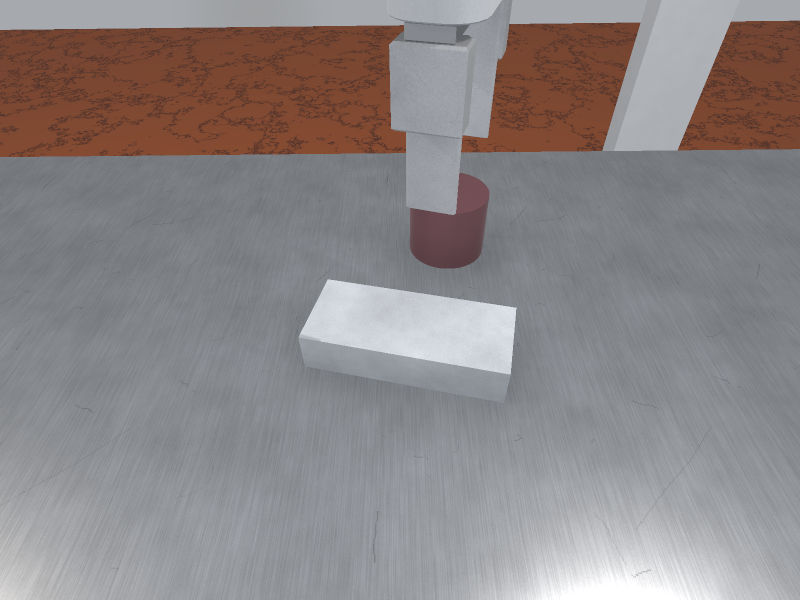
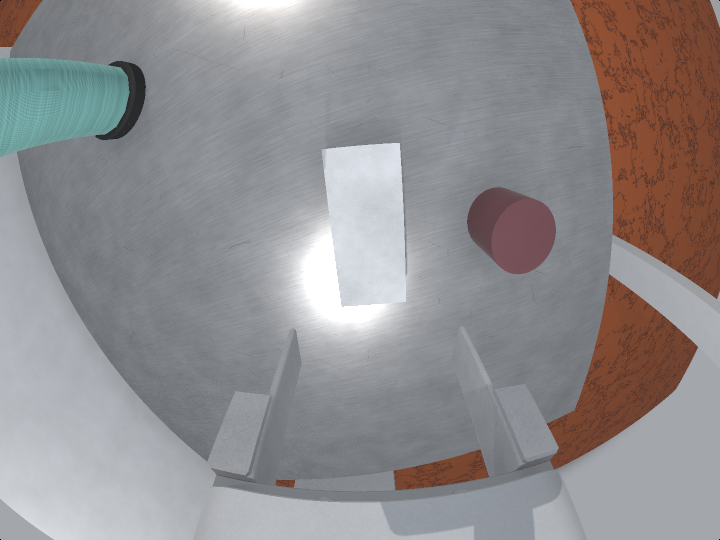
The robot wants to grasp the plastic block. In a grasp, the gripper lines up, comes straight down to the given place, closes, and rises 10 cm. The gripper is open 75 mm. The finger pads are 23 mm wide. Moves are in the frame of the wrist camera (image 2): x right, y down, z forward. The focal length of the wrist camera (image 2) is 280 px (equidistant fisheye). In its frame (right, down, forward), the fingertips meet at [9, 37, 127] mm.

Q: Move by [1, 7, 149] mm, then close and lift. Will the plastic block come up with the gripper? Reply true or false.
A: false

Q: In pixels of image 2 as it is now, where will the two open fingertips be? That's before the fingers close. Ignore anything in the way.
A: [331, 313] and [406, 313]

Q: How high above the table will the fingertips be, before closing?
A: 16 mm

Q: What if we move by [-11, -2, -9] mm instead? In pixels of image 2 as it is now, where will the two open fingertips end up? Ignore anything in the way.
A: [270, 347] and [438, 347]

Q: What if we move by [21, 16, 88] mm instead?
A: [349, 337] and [442, 335]
